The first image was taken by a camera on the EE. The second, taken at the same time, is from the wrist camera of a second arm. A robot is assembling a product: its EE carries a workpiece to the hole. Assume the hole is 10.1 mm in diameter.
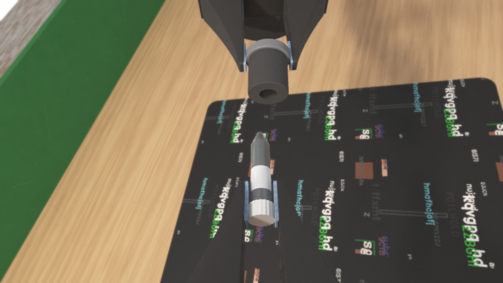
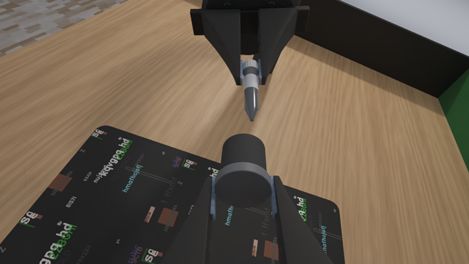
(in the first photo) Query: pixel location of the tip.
(260, 132)
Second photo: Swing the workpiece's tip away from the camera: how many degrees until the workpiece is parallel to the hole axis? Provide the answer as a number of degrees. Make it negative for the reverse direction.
-16.7
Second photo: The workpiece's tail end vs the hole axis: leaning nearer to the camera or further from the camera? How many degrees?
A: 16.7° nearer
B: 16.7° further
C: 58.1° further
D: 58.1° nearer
A
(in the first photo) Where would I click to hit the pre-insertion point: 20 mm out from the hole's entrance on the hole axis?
(268, 126)
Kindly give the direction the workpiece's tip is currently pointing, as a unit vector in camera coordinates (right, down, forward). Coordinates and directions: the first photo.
[0.00, -0.77, 0.64]
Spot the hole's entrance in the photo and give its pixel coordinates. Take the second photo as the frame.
(243, 149)
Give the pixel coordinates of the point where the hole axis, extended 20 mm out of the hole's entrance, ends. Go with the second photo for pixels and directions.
(244, 127)
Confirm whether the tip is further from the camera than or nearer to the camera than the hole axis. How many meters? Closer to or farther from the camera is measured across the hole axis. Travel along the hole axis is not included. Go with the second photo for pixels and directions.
Nearer, 0.0016 m
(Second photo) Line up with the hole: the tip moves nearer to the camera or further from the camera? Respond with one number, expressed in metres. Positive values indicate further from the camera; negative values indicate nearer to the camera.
+0.0016
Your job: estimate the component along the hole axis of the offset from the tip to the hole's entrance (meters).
0.0244 m
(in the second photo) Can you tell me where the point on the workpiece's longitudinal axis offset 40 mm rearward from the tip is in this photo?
(250, 74)
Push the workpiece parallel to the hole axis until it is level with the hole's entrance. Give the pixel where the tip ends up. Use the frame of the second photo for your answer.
(252, 147)
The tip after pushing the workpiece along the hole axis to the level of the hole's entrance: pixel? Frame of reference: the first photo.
(260, 92)
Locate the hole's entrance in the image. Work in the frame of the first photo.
(268, 94)
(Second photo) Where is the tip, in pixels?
(251, 120)
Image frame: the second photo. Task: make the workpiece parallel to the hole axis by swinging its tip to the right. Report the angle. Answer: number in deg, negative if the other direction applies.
-0.8
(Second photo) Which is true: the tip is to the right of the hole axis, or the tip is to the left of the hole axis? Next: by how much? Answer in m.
Right, 0.0046 m
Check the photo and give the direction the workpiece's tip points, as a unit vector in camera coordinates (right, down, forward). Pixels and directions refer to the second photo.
[-0.01, 0.82, -0.58]
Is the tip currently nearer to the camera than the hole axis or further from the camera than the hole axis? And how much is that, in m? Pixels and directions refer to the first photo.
Nearer, 0.0016 m
